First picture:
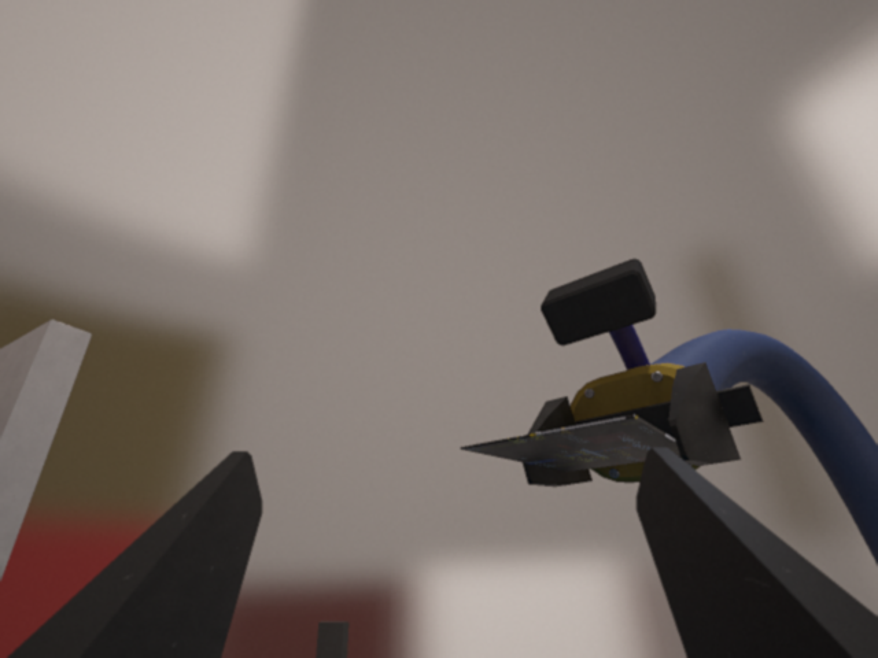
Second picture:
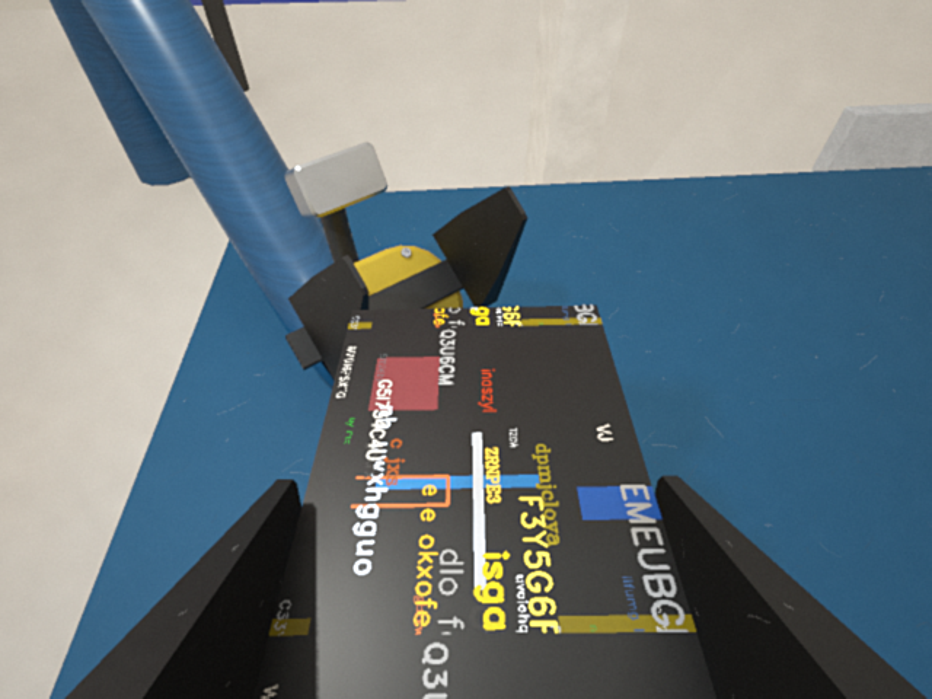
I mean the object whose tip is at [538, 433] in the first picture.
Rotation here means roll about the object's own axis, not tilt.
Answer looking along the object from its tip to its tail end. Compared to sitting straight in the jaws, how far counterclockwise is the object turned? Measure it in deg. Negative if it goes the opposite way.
-1
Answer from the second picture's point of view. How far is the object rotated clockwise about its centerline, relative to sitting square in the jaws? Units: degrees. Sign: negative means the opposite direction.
-1
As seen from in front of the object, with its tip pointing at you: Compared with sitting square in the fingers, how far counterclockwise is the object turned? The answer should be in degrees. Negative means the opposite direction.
-1
